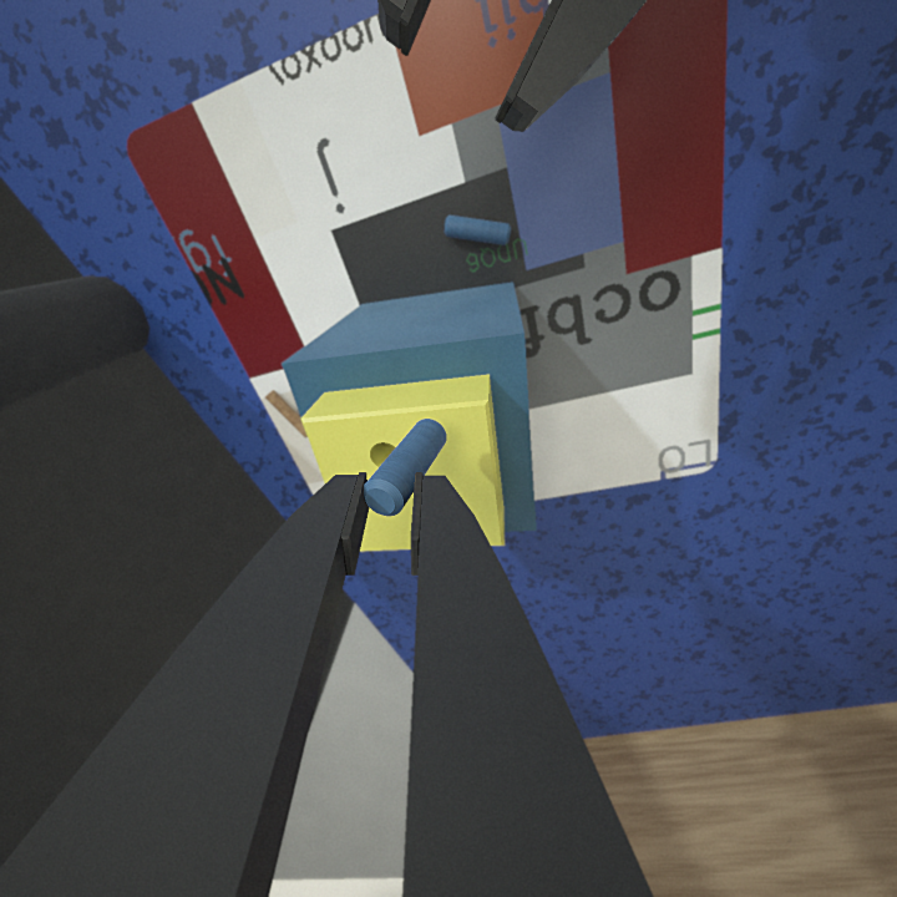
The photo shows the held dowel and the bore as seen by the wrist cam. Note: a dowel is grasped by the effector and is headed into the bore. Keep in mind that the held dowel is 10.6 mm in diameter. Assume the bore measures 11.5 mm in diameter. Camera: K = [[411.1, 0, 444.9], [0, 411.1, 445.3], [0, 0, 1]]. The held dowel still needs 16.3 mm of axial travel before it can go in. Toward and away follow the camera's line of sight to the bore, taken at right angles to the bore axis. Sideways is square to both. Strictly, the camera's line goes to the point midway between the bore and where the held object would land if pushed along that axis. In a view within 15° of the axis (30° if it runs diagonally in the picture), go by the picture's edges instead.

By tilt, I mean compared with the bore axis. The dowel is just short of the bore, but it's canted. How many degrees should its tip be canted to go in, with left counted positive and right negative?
+11°

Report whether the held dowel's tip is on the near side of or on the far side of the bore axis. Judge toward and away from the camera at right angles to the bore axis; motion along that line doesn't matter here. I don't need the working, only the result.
Near side

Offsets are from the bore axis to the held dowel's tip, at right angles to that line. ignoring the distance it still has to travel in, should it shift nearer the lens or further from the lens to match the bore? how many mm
further from the lens, 25.3 mm
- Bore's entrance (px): x=385, y=456
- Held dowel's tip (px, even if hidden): x=431, y=432
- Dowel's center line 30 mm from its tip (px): x=390, y=487
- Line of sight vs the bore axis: 35 deg
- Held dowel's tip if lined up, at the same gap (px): x=373, y=481
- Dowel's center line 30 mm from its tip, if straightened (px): x=414, y=491
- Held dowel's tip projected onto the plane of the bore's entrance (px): x=438, y=409
